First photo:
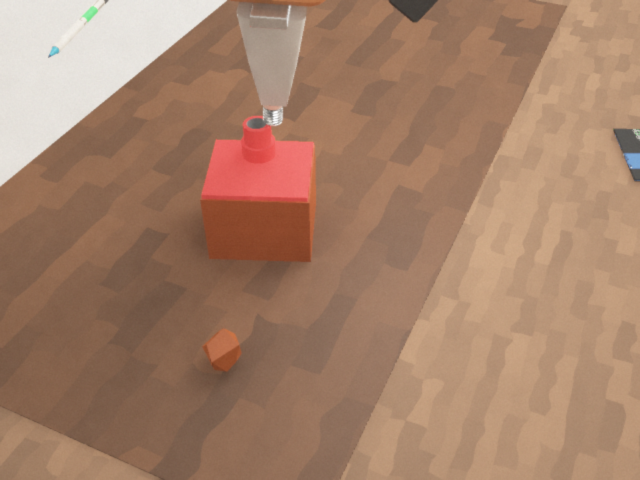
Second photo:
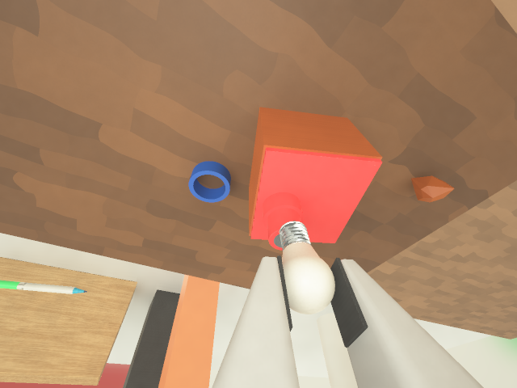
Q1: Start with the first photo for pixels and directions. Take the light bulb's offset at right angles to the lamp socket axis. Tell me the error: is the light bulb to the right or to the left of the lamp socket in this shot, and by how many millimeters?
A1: To the right, 10.0 millimeters
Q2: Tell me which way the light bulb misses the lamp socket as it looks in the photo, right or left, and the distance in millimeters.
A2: Right, 10.0 millimeters
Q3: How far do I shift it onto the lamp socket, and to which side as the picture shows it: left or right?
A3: 10.0 mm to the left
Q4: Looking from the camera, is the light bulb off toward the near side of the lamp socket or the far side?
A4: Near side
